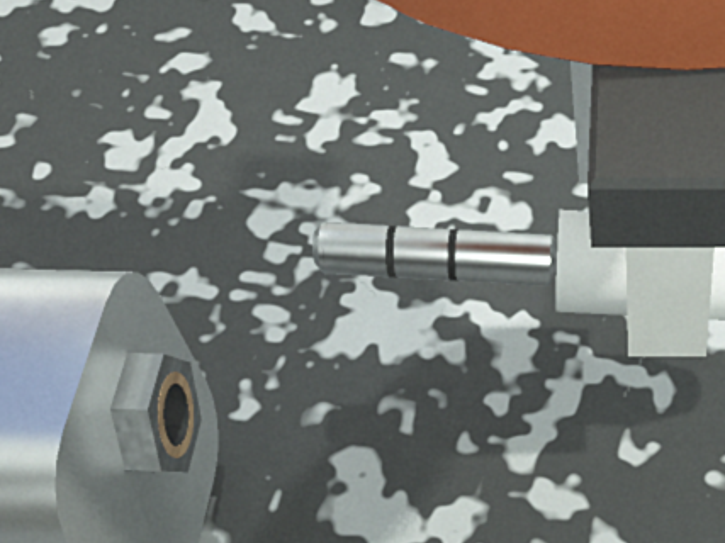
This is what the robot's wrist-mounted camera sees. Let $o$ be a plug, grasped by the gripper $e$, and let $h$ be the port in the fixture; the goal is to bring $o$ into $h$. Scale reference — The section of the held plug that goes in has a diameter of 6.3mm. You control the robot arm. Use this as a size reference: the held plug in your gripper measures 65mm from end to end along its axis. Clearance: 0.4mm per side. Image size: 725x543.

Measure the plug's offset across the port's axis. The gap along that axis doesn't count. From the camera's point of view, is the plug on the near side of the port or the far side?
The far side.

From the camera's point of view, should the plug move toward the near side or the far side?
Toward the near side.

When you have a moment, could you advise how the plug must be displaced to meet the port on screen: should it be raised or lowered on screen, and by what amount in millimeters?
Lowered, 20 mm

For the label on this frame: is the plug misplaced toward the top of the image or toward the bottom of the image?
Top

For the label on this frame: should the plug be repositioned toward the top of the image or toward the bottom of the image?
Bottom

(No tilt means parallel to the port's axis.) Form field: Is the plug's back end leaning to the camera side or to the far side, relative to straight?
The back end leans 2.1° to the far side.

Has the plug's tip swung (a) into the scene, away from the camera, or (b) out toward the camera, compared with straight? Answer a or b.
b

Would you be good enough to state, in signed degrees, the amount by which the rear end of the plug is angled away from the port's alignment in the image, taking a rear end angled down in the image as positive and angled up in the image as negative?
+1.7°

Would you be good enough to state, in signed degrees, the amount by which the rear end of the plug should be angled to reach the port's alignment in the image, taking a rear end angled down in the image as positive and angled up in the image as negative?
-1.7°
